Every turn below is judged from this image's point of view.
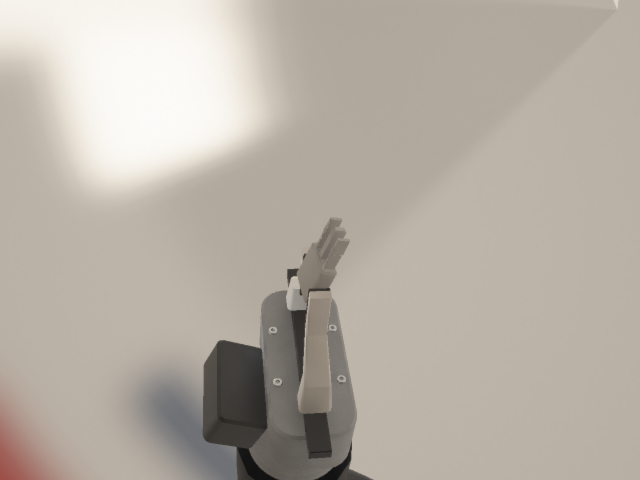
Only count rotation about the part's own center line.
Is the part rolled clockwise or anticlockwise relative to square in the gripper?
Anticlockwise
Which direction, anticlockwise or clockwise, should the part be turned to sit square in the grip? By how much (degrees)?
8 deg clockwise
